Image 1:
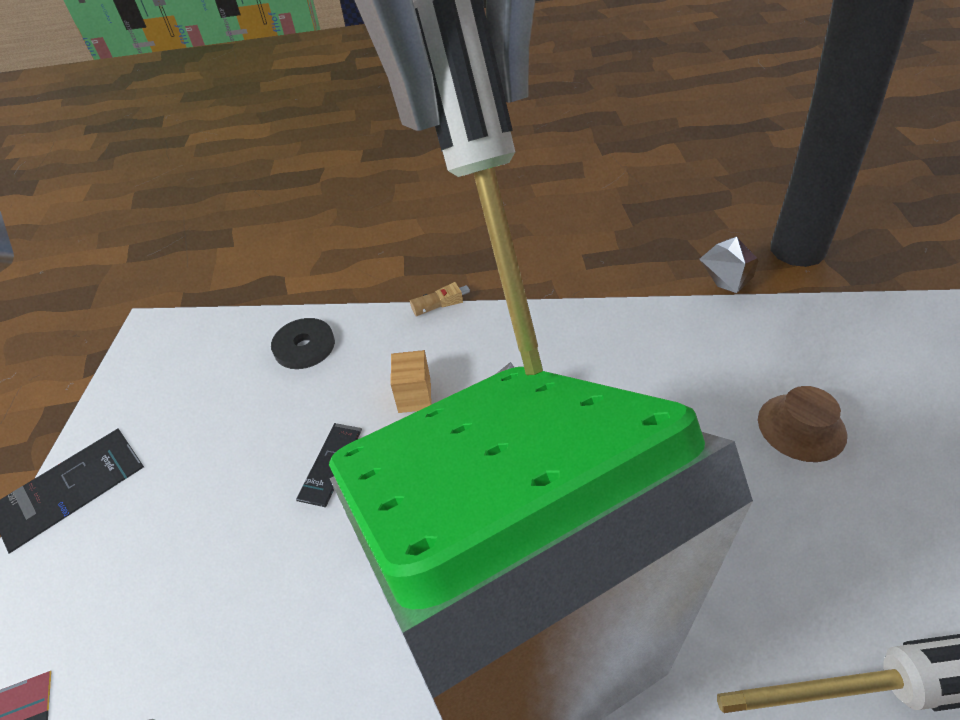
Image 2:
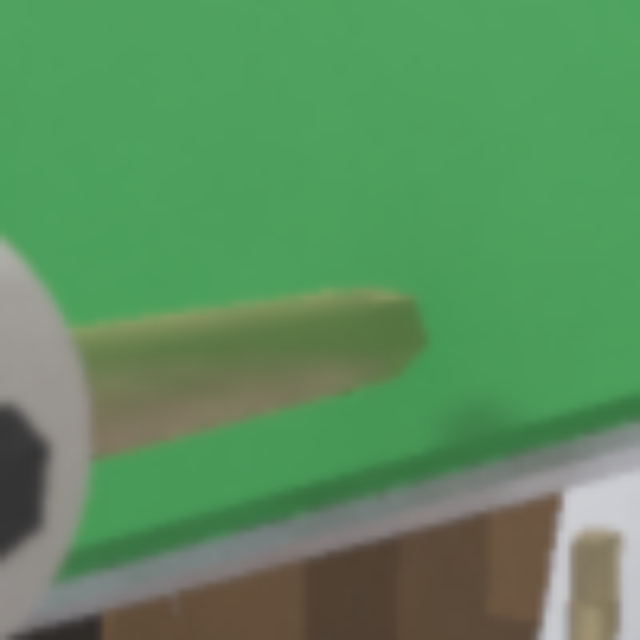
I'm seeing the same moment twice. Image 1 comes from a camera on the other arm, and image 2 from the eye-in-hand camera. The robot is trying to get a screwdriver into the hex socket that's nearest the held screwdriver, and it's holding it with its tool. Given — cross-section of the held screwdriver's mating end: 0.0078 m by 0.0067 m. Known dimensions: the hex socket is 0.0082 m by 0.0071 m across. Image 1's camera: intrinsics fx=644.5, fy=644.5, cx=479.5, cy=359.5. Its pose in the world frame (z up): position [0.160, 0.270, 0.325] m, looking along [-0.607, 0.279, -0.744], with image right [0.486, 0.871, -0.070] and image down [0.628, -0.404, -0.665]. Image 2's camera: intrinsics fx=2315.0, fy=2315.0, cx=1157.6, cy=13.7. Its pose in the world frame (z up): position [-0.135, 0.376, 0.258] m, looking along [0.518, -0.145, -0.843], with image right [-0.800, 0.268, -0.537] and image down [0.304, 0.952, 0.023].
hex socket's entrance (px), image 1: [544, 387]
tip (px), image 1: [534, 372]
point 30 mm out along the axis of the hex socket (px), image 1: [518, 314]
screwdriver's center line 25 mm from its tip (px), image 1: [519, 311]
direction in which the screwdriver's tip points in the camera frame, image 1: [0.26, 0.93, 0.26]
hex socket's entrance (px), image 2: [338, 349]
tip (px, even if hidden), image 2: [384, 332]
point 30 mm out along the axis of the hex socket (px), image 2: [220, 338]
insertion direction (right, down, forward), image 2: [-0.07, 0.17, 0.98]
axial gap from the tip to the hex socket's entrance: 5.6 mm
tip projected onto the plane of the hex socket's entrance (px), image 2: [401, 334]
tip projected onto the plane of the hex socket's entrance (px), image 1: [539, 385]
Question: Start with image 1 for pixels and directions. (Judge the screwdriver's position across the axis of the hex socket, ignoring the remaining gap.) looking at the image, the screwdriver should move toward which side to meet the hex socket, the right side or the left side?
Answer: the right side
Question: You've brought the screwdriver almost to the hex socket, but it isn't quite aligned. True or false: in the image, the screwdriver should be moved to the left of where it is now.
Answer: False
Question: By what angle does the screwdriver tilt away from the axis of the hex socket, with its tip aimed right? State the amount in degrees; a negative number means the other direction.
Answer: -6
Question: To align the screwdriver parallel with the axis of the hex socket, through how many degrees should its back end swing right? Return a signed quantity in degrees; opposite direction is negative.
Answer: -6
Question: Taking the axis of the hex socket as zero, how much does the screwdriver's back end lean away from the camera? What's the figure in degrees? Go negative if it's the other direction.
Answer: -3
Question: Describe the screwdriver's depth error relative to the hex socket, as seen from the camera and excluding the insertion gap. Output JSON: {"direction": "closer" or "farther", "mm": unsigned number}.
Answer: {"direction": "farther", "mm": 4.9}
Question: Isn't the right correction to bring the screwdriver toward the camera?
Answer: Yes
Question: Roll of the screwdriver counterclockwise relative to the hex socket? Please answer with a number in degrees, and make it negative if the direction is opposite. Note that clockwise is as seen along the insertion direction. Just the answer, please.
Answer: 4
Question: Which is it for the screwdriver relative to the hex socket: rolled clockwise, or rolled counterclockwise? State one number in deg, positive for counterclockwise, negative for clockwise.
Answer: 4
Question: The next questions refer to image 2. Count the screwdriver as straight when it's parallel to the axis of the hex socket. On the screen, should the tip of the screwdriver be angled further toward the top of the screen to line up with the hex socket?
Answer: No
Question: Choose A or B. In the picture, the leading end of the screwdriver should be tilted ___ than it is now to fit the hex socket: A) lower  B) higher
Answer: A
